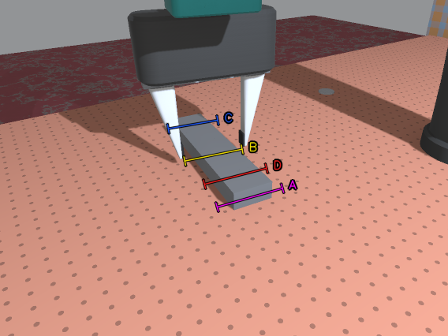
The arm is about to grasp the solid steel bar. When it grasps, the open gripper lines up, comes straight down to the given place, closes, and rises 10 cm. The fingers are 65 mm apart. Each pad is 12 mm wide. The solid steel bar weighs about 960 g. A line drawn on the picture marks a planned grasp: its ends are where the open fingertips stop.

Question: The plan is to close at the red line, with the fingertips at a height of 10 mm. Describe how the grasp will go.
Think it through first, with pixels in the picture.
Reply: Open fingertips: [204, 184] and [266, 168]
Way in: clear.
The fingers overlap it by 8 mm from their tips.
Width at the pads: 38 mm
Once gripped, the pads press on it head-on.
Weight: about 960 g
Center of mass: [214, 152], 54 mm horizontally from the middle of where it's gripped
That's more twist than the pads can resist.
Answer: It swings in the fingers, since they grip too far from its center of mass.
